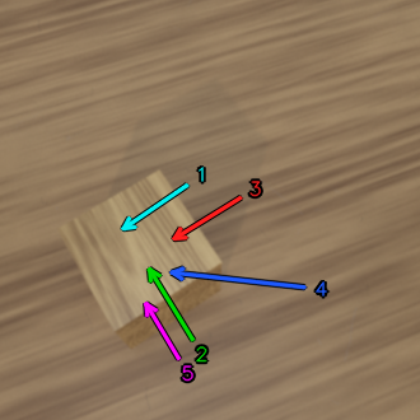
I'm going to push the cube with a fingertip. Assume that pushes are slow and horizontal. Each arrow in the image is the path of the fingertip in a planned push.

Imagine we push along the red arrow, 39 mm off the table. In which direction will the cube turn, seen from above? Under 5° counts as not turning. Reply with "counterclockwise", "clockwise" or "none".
none

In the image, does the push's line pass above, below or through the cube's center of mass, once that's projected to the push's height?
Through it

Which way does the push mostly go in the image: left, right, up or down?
left
